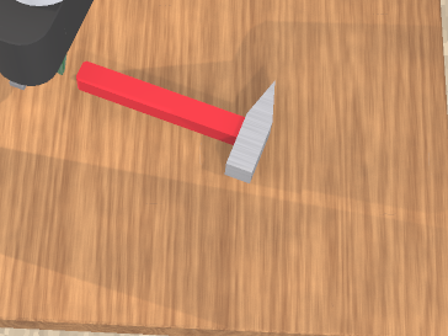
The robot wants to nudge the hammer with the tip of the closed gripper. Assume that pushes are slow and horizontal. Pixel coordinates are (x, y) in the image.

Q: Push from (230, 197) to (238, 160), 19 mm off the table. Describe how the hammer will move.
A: It slides along with almost no turn.
